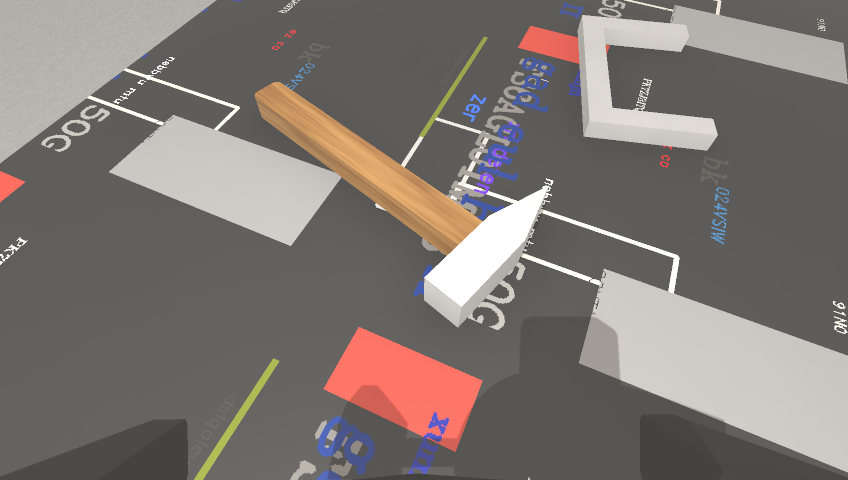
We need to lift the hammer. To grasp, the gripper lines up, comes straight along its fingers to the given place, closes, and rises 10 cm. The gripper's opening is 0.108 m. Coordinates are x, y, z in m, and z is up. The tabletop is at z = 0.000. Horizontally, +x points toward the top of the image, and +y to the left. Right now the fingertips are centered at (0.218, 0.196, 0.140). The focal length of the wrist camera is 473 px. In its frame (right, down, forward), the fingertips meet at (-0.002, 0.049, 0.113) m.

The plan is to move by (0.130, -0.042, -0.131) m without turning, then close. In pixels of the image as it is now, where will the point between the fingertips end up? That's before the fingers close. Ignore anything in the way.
(485, 268)

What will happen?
It's held firmly, and lifts cleanly.

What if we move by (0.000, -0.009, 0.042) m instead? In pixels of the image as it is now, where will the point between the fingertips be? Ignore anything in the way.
(467, 395)

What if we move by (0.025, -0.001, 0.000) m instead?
(418, 348)
